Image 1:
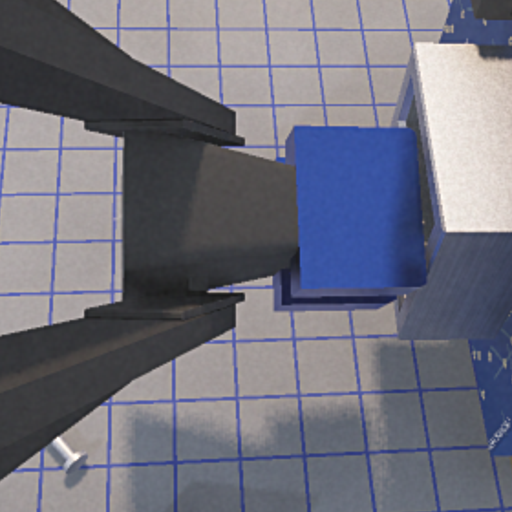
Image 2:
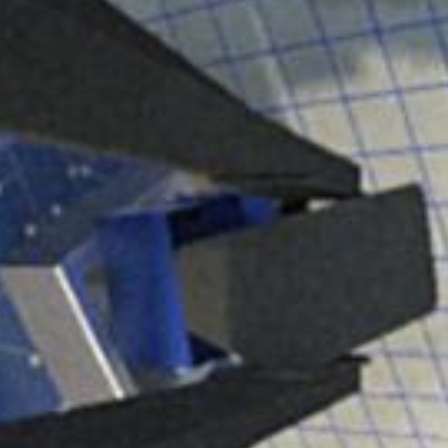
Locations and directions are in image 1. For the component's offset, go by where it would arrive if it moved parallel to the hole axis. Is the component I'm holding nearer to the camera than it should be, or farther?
It's nearer than it should be.
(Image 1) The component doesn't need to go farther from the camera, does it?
Yes, it does.
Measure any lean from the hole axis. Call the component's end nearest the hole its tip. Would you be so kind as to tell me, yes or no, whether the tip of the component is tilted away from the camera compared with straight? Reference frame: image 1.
Yes
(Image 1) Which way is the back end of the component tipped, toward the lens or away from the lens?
Toward the lens
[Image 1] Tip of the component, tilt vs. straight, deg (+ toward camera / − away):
-5°
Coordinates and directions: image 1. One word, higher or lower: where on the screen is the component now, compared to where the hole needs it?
lower
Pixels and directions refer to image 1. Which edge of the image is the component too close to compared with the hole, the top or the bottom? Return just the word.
bottom
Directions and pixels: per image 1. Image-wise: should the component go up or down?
Up
